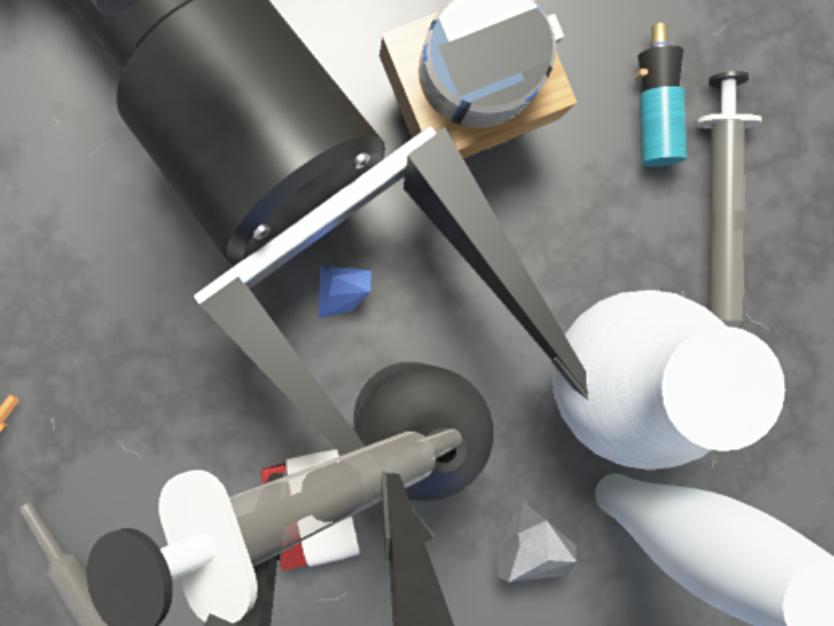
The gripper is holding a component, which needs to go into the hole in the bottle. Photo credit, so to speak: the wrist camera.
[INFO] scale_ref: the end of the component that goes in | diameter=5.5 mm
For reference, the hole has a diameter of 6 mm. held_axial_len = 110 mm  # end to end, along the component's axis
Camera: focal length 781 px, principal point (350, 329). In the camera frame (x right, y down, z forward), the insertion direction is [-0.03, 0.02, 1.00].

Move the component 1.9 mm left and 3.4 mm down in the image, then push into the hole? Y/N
No. Swing the component's back end 30° right and 3° up in the image, pivoting on its tip. Then make that move, and guide it straight in.
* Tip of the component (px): (453, 438)
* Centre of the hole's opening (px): (444, 451)
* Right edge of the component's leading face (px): (461, 438)
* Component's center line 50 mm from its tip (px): (356, 480)
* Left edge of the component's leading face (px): (444, 437)
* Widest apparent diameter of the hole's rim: 24 px
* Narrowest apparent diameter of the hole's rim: 24 px
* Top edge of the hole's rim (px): (444, 439)
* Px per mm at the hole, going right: 4.0
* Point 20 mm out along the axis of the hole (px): (457, 463)
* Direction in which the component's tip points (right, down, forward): [0.48, -0.04, 0.88]
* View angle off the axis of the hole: 11°
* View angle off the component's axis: 24°
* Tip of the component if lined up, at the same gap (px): (445, 451)
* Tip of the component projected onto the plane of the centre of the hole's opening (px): (452, 437)
